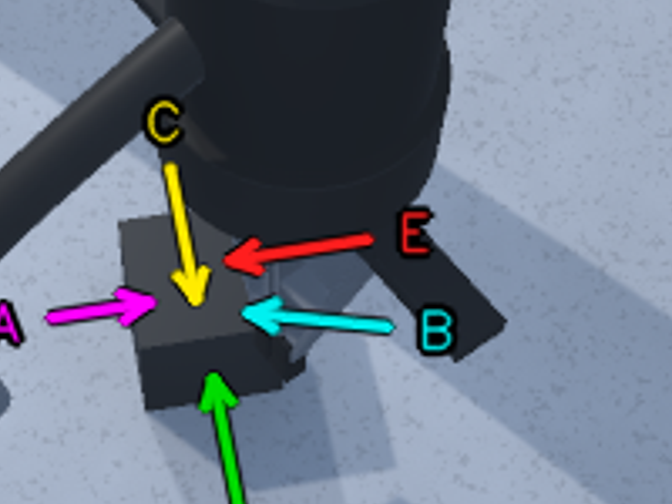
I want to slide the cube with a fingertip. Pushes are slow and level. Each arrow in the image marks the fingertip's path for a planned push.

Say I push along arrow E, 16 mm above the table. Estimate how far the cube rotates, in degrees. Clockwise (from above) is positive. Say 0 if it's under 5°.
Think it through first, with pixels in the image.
The push goes from (368, 239) to (230, 260).
In the image, it goes mostly left.
The center of mass is at (202, 307). Projected to the push's height, it's at (202, 316).
The push's line passes above the center of mass.
Pushing left, above the center of mass, turns it counterclockwise.
Answer: -20
